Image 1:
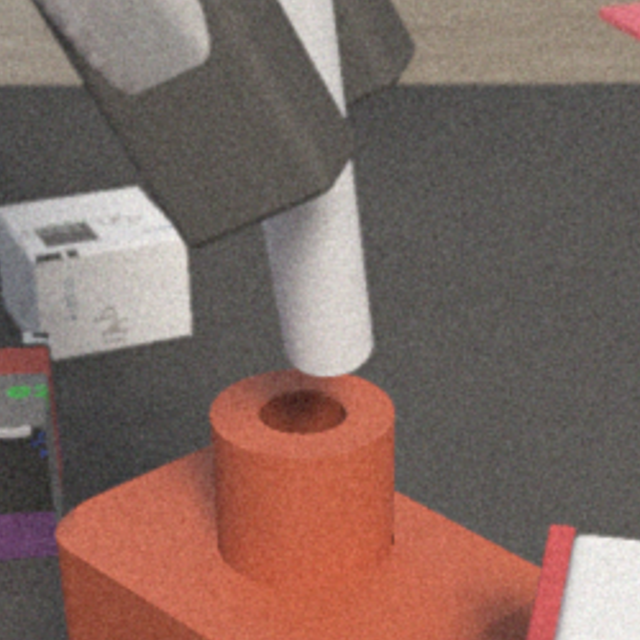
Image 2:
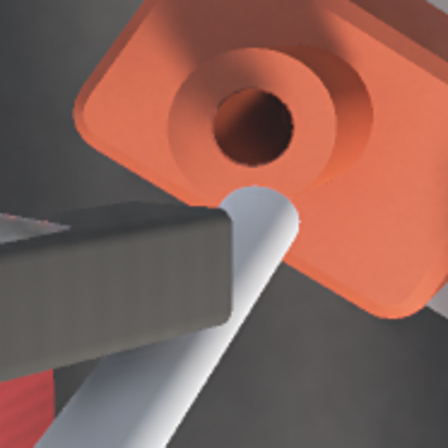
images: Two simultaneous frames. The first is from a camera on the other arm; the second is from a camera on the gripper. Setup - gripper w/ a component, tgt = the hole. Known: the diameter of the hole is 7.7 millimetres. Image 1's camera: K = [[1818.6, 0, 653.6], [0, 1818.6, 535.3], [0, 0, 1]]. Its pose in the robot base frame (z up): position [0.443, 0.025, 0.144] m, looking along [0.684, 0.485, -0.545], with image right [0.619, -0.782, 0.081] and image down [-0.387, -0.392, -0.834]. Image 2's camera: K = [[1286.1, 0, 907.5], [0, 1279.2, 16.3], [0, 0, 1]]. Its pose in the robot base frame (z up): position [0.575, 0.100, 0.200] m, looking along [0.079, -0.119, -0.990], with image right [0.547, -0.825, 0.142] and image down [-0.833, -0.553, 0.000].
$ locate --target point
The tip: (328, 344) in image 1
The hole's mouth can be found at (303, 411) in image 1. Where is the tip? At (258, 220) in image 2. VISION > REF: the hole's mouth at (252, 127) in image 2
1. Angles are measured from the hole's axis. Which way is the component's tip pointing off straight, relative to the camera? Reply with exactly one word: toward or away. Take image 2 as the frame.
toward
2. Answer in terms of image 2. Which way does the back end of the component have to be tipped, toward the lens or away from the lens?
Toward the lens
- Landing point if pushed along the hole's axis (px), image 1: (331, 460)
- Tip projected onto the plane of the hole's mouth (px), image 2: (298, 202)
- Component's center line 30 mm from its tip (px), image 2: (115, 426)
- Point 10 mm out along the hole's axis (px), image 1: (300, 310)
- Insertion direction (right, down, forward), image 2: [-0.14, 0.00, 0.99]
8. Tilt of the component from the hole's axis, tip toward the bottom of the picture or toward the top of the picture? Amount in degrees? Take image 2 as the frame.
Up, 19°
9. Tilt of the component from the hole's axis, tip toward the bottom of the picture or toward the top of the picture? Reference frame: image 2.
Up
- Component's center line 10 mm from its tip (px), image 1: (316, 256)
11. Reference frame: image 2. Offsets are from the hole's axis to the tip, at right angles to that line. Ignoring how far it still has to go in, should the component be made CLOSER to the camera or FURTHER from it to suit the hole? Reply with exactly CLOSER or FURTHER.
FURTHER
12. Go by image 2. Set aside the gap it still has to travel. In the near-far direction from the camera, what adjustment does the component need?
Move it farther from the camera.
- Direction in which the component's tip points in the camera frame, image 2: [-0.13, -0.35, 0.93]
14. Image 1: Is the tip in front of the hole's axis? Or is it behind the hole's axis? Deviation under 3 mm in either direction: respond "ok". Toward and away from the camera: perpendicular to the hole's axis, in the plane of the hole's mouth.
In front
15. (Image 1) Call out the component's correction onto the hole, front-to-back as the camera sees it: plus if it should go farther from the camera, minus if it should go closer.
+8.6 mm
